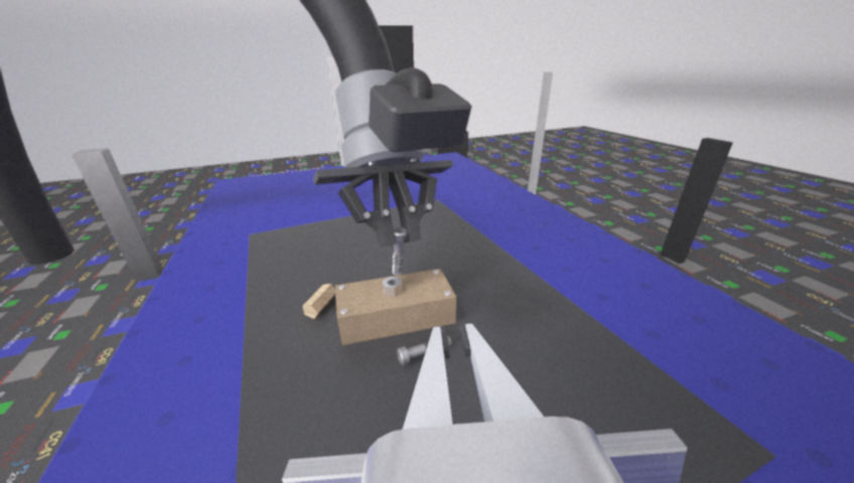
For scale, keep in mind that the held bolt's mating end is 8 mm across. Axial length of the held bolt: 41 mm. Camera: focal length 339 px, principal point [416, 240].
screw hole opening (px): [392, 282]
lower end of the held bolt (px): [397, 272]
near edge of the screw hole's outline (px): [392, 285]
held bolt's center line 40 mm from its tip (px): [399, 232]
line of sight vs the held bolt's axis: 54°
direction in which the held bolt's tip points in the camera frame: [-0.08, 0.86, 0.51]
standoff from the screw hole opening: 3.2 mm
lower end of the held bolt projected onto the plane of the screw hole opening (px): [397, 275]
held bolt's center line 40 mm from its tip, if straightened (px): [394, 230]
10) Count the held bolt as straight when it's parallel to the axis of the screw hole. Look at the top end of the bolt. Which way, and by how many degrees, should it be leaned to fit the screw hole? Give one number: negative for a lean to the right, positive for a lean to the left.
+6°
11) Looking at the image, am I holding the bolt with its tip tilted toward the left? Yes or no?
Yes
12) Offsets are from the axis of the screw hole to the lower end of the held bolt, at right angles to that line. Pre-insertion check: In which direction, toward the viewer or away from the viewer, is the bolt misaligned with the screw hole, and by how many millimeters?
Away from the viewer, 8.8 mm
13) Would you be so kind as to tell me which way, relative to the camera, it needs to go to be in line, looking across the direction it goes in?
Toward the camera
